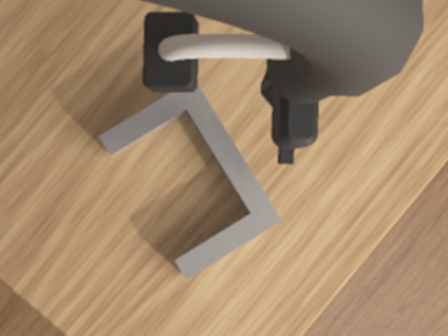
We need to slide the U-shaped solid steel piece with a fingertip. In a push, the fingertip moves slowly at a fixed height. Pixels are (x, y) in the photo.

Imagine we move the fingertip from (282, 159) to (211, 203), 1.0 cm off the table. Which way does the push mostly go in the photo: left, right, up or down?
left

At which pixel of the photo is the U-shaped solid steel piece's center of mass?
(203, 170)

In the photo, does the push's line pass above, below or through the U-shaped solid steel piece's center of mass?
Below it

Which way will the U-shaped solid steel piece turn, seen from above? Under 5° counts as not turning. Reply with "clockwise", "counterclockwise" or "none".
clockwise
